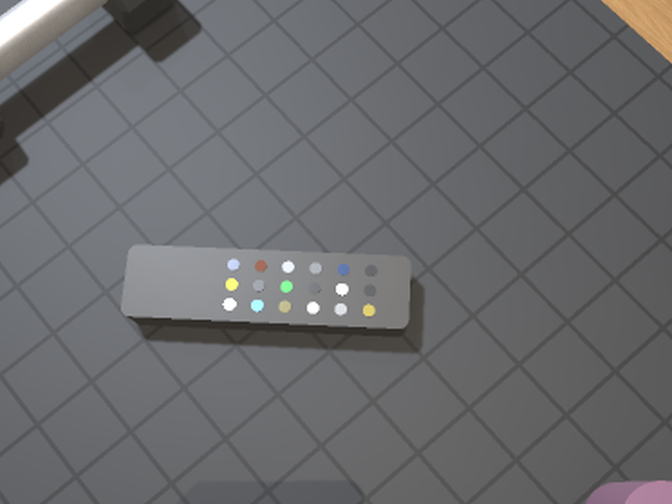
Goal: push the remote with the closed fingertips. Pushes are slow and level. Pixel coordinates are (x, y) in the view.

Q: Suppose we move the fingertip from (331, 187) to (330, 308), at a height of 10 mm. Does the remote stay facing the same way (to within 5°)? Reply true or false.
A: false
